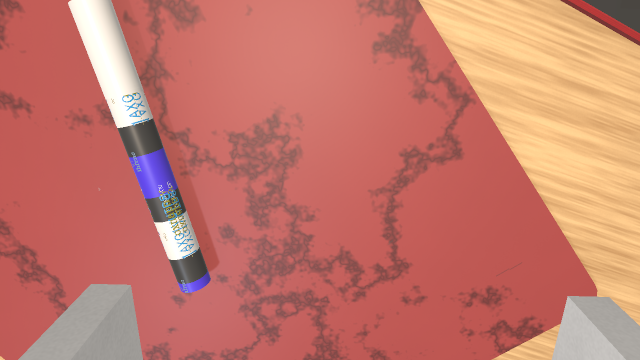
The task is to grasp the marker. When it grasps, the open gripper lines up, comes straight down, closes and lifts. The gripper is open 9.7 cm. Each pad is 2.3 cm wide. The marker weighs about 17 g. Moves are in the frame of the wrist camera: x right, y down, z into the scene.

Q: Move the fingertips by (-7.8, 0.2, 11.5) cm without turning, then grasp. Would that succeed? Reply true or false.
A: true

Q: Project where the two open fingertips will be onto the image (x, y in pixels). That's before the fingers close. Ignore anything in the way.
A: (87, 250) and (274, 254)

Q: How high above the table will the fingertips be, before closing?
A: 0.6 cm

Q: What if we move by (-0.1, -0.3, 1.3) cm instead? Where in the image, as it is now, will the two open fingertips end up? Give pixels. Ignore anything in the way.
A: (156, 295) and (522, 304)

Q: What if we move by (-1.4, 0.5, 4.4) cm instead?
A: (154, 294) and (438, 301)

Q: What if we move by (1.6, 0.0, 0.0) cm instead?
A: (208, 324) and (624, 335)
